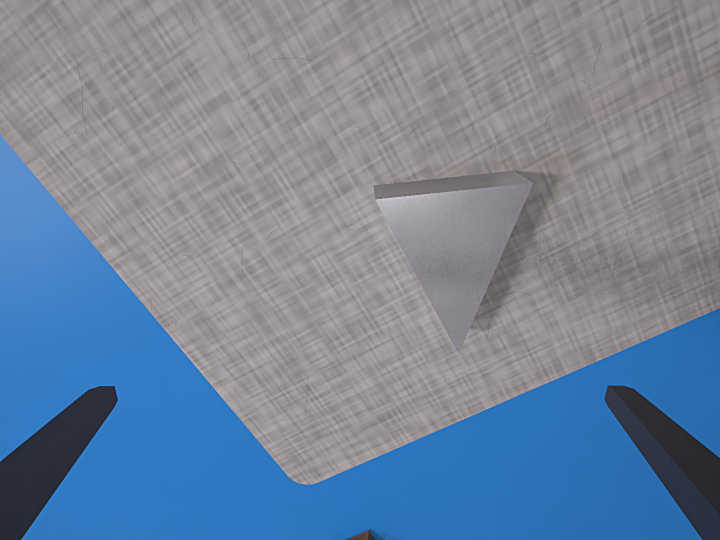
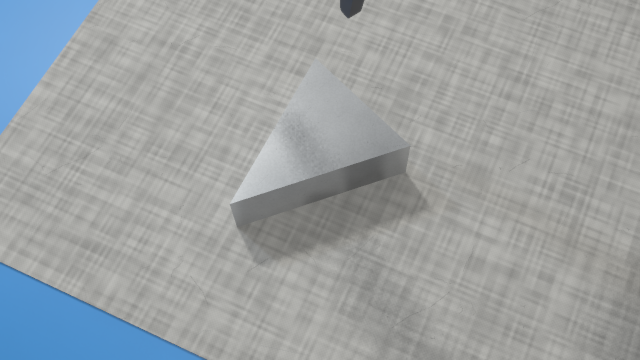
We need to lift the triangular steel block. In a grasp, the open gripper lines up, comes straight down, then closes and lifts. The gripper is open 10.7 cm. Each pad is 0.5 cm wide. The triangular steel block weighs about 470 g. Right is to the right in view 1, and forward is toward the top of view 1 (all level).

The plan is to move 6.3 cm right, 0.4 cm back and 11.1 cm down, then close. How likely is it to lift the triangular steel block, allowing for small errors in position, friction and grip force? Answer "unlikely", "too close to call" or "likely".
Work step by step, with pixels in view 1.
Open fingertips: (381, 243) and (622, 242)
Their height above the table: 1.2 cm
Way in: clear.
The fingers overlap it by 1.4 cm from their tips.
Width at the pads: 3.9 cm
Once gripped, the pads press on it about 20° from head-on.
Weight: about 470 g
Center of mass: (449, 240), 0.2 cm horizontally from the middle of where it's gripped
The pads can hold that.
Answer: likely

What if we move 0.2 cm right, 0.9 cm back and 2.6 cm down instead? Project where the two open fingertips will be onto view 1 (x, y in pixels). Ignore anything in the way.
(176, 361) and (561, 361)

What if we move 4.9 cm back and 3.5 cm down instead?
(198, 448) and (523, 448)

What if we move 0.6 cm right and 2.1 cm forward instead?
(126, 309) and (658, 308)
